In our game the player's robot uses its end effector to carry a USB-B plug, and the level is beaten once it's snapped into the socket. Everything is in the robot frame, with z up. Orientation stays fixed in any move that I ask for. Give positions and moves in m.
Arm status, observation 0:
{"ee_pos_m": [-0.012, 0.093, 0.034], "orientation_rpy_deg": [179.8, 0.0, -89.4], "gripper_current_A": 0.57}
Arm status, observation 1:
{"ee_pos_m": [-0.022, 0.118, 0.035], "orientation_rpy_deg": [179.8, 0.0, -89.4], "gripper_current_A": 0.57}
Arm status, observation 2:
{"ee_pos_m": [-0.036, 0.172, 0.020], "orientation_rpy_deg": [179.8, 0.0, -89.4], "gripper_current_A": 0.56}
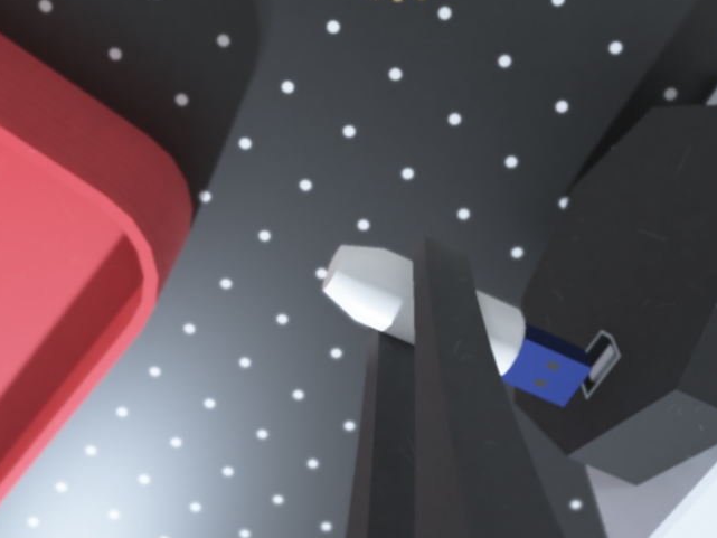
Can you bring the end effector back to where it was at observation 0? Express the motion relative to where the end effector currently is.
[0.024, -0.079, 0.014]
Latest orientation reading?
[179.8, 0.0, -89.4]
